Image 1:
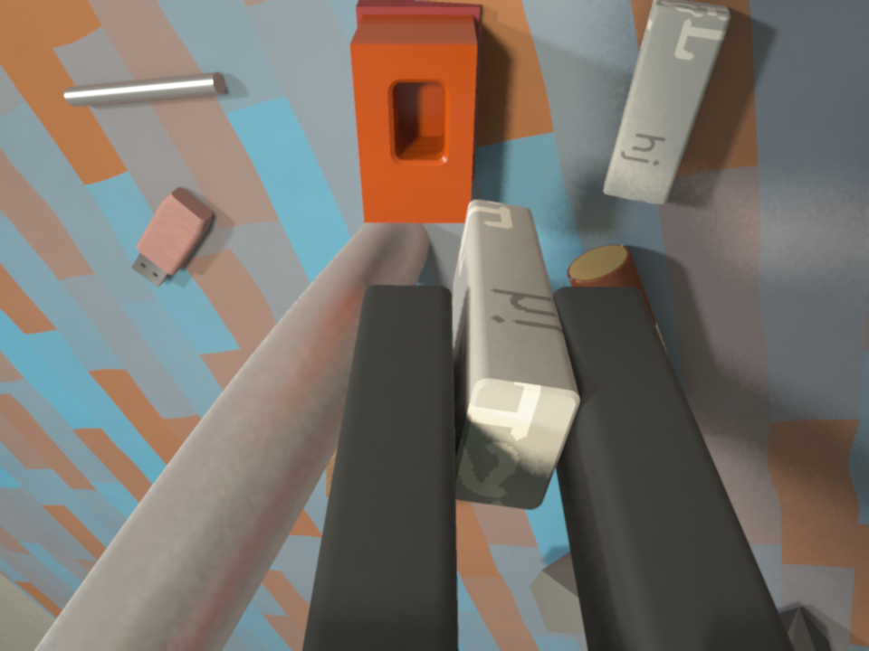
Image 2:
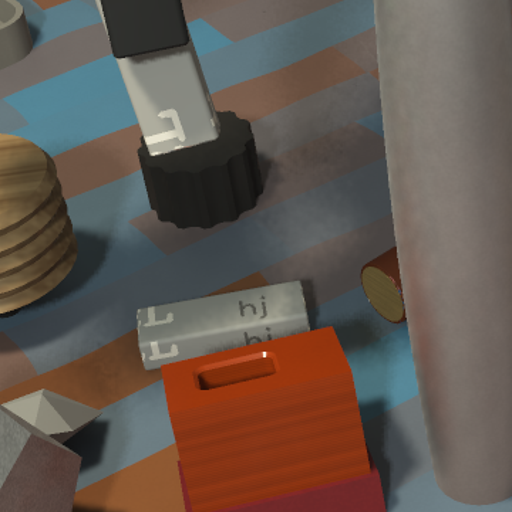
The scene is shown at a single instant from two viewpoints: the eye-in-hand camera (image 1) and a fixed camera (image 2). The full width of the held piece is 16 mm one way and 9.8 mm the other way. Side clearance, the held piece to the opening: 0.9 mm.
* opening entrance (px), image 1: (419, 124)
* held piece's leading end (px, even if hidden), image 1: (491, 250)
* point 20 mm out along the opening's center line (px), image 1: (416, 161)
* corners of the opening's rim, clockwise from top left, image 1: (391, 83), (445, 83), (444, 162), (394, 162)
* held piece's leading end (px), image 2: (185, 141)
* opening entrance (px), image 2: (236, 370)
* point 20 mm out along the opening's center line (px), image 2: (218, 292)
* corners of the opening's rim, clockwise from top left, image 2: (195, 368), (270, 351), (277, 371), (200, 389)
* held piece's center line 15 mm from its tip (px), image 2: (164, 79)
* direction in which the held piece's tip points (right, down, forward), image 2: [0.26, 0.86, 0.44]
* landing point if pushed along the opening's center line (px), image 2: (231, 347)
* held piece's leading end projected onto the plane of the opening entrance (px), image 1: (477, 126)
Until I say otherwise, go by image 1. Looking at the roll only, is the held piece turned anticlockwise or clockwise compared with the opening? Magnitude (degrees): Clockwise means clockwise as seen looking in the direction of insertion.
9° clockwise
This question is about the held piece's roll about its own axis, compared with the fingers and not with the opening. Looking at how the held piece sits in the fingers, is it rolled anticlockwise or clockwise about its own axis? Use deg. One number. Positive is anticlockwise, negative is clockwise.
-9
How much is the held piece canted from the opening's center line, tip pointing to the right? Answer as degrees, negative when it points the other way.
+1
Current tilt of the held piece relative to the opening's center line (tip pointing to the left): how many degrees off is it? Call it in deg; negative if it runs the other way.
-1
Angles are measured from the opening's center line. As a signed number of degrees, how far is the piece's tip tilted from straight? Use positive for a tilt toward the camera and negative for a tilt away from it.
-6°
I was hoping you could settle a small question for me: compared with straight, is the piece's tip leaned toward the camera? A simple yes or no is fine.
No
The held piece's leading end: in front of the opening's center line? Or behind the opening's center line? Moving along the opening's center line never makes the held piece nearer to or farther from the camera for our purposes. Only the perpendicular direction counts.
behind
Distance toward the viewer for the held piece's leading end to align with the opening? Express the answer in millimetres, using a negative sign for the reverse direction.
+0.8
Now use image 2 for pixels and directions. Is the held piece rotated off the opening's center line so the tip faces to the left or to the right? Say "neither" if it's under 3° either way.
right
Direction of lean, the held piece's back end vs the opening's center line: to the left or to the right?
left
